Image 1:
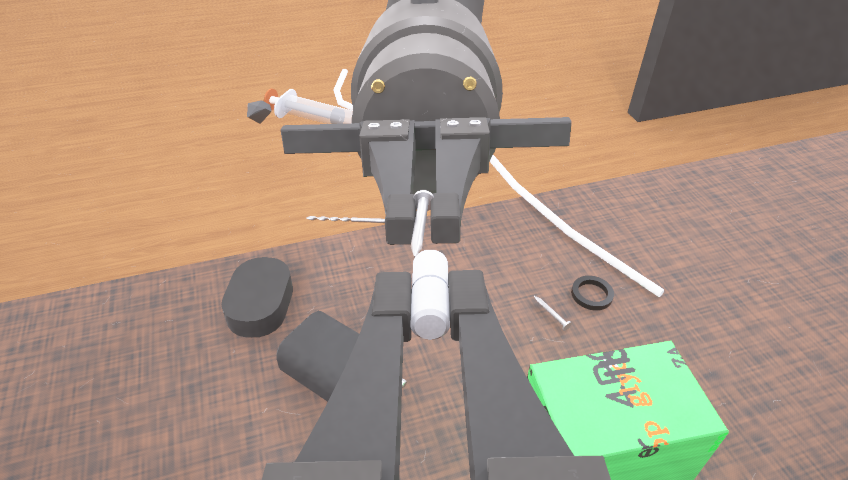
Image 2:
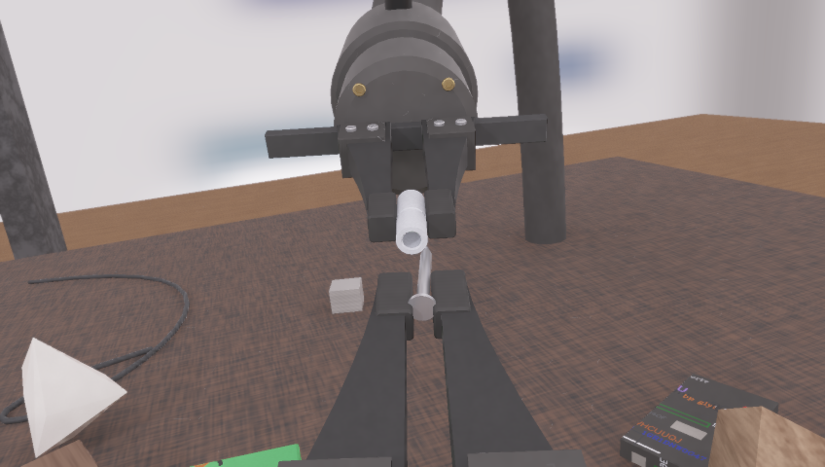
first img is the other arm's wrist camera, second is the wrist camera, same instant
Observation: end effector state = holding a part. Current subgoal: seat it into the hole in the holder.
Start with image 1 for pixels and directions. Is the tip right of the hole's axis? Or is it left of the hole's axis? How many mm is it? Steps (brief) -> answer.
Tip at (414, 256), hole at (430, 264)
Gap along the axis ≈ 3.7 mm
Pushed straight in, it lands at (414, 264)
Its miss has a component of 16.0 px left
Scale that way ≈ 4.08 px/mm
Offset = 16.0 / 4.08 = 3.9 mm
Answer: Left, 3.9 mm
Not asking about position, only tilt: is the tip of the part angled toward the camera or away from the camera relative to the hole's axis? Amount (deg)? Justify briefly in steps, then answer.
Tip at (414, 256)
20 mm back along its center line: (421, 215)
If it were straight, that would be at (416, 218)
The difference has a component of 3.4 px toward the camera
At about 3.14 px/mm, that's 3.4 / 3.14 = 1.1 mm
Its back end leans asin(1.1 / 20) = 3° that way, so its tip points away from the camera
Answer: Away, 3 deg
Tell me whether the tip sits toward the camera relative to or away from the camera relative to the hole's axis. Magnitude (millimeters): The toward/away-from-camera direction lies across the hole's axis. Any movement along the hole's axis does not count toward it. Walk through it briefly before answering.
Image 1: tip at (414, 256), hole at (430, 264)
Image 2: tip at (426, 247), hole at (411, 240)
Let g be the gap along the axis, d the offset away from image 1's camera, and s the offset to the right in image 1
s ≈ -3.9 mm
In image 1 it looks 1.9 mm out along the axis: 0.55 g - 0.83 d - 0.02 s = 1.9
In image 2 it looks 1.8 mm out along the axis: 0.5 g + 0.86 d + 0.07 s = 1.8
Solving: g = 3.7 mm, d = 0.3 mm
Answer: Away, 0.3 mm
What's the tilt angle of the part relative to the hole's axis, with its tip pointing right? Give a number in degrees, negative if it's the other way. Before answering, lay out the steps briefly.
Tip at (414, 256)
20 mm back along its center line: (421, 215)
If it were straight, that would be at (416, 218)
The difference has a component of 4.8 px right
At about 3.58 px/mm, that's 4.8 / 3.58 = 1.3 mm
Its back end leans asin(1.3 / 20) = 4° that way, so its tip points left
Answer: -4
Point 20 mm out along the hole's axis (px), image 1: (430, 224)
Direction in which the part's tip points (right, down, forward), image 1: [-0.08, 0.56, -0.83]
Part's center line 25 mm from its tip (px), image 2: (422, 300)
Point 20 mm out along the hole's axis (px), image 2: (412, 283)
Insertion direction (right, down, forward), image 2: [-0.01, -0.49, 0.87]
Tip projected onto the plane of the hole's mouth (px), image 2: (426, 240)
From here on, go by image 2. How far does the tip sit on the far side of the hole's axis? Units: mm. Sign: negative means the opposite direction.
0.0
